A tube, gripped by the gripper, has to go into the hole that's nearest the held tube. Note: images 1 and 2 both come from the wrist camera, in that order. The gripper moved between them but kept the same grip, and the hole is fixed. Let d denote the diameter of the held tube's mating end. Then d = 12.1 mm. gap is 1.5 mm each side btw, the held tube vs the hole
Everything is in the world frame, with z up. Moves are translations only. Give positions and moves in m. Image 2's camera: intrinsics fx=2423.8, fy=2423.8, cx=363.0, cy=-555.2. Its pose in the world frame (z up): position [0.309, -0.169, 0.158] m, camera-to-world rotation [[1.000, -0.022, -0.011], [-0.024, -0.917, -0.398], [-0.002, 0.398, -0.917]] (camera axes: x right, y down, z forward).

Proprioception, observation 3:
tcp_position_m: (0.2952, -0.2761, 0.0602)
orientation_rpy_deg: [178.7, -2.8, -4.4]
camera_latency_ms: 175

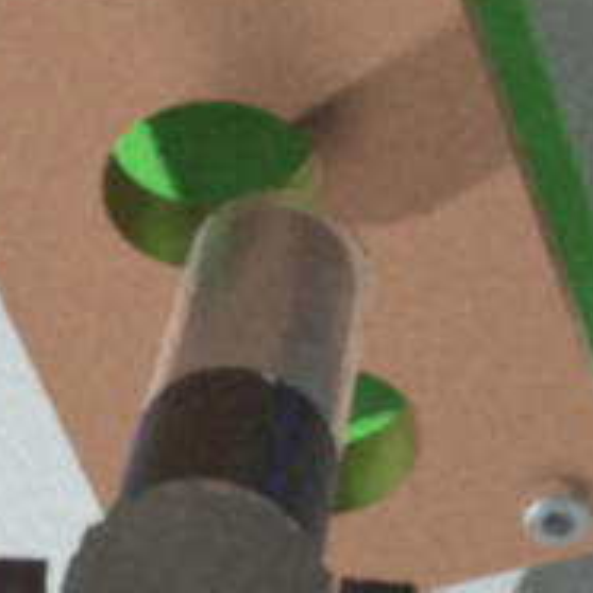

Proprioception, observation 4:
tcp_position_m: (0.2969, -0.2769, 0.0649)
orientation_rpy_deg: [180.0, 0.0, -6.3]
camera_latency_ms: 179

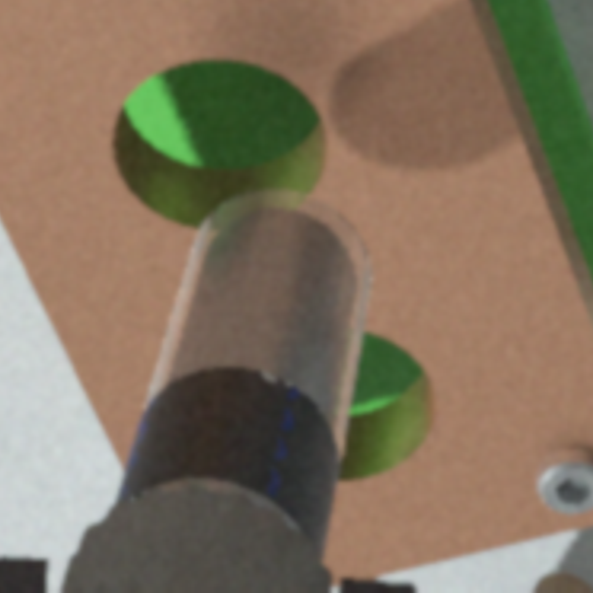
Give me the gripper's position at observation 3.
(0.2952, -0.2761, 0.0602)

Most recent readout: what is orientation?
[180.0, 0.0, -6.3]

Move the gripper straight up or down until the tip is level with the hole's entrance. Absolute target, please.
(0.2969, -0.2769, 0.0542)
